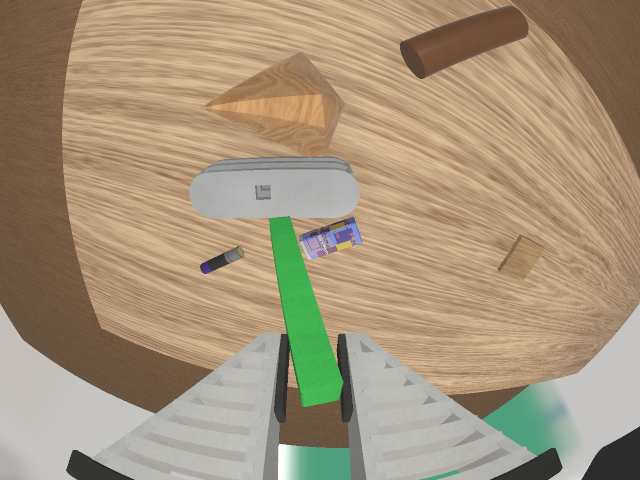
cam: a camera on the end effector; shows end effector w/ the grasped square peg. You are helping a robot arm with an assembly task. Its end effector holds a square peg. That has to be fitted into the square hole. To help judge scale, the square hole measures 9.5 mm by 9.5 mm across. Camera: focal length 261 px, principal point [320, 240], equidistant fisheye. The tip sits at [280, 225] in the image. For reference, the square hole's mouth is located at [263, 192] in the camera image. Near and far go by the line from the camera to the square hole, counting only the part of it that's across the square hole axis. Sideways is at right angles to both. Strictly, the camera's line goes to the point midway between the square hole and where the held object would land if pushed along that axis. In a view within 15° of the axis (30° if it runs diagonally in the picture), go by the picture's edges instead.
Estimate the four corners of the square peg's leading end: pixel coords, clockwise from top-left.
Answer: [269, 218], [288, 216], [289, 233], [271, 235]
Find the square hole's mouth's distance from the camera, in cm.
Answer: 16.1 cm
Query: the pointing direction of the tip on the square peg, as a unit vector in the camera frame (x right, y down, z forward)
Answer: [-0.23, -0.52, 0.82]
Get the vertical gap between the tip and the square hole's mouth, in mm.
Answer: 45.9 mm
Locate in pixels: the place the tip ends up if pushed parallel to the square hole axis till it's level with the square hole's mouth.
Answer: [288, 189]
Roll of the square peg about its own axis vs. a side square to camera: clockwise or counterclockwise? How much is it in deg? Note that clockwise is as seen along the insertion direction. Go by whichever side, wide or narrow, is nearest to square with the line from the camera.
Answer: Clockwise, 7°
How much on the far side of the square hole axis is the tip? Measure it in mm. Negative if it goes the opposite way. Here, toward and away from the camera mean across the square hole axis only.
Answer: -7.4
